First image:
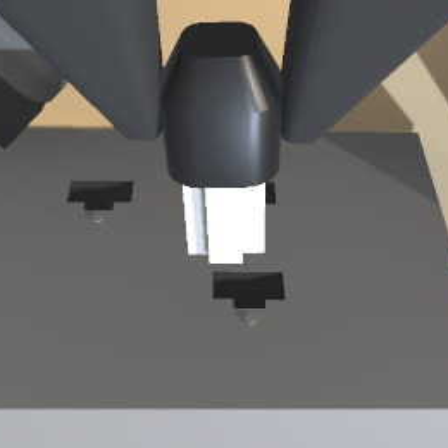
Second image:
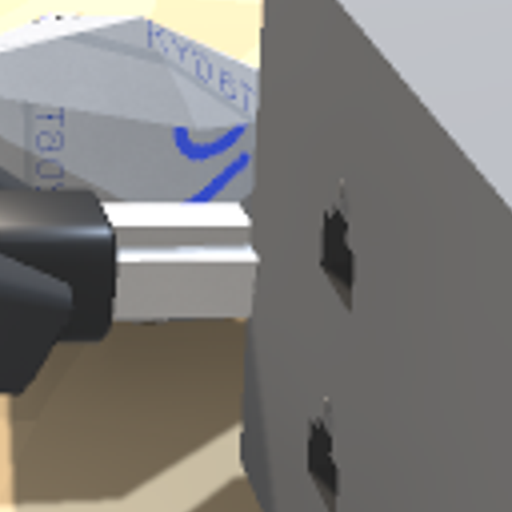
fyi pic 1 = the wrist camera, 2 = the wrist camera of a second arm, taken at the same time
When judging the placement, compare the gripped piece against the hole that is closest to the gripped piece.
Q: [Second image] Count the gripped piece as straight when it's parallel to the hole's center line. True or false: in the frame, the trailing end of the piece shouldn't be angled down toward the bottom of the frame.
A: False
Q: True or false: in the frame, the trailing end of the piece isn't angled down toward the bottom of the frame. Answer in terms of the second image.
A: True
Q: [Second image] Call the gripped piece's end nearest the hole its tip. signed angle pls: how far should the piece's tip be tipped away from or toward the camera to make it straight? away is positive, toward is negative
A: -4.6°
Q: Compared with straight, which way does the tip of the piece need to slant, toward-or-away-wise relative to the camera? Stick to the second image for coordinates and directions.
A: Toward the camera
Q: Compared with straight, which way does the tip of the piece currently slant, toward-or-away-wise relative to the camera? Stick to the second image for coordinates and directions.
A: Away from the camera
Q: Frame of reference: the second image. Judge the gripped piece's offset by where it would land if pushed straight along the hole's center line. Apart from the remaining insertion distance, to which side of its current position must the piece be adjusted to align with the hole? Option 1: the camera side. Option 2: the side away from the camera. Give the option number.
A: 2
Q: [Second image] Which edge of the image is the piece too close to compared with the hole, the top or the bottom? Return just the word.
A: top
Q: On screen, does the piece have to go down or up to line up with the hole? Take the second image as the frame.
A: Down
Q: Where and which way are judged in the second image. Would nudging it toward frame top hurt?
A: Yes
